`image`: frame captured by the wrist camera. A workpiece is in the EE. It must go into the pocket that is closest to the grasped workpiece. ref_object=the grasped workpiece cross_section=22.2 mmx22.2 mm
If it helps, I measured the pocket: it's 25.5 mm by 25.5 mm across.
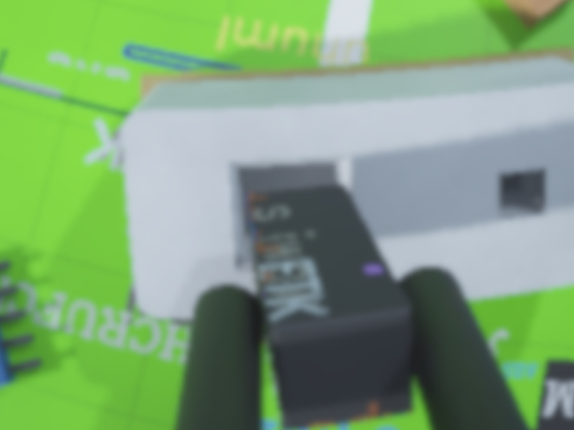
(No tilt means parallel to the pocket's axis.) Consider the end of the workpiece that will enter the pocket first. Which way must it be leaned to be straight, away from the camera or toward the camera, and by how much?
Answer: Away from the camera, 4.6°

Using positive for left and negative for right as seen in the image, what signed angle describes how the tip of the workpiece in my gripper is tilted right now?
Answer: 4.9°
